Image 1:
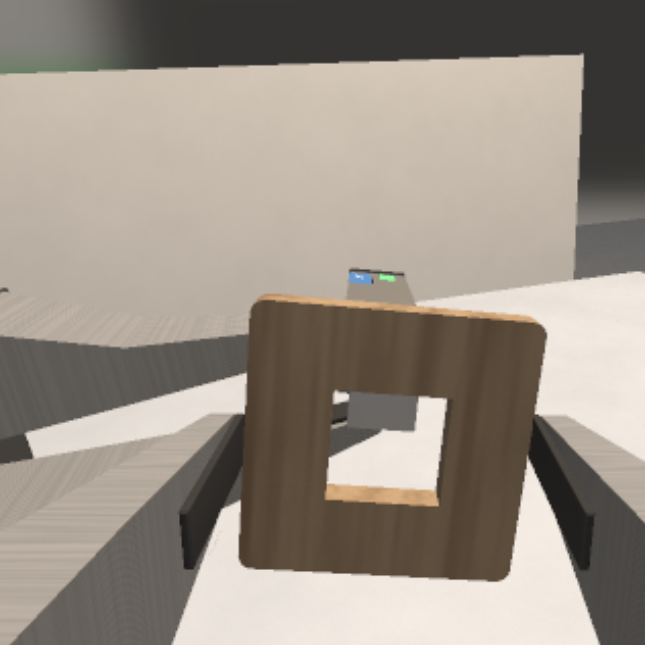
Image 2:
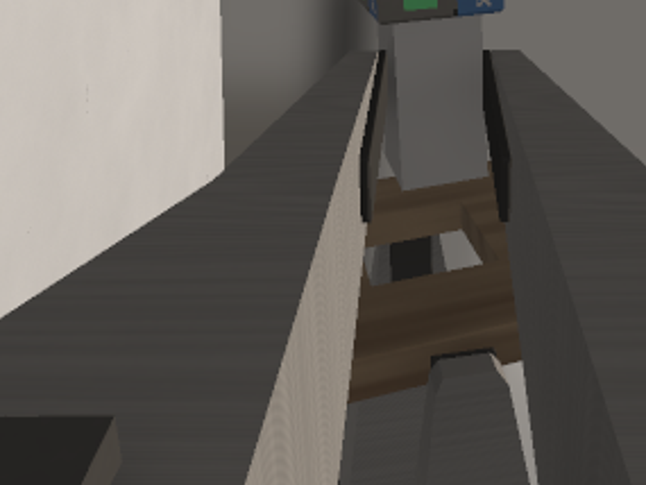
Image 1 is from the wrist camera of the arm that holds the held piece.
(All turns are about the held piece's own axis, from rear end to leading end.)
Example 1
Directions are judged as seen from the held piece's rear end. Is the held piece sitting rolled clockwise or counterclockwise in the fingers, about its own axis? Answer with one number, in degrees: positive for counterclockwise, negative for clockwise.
-5
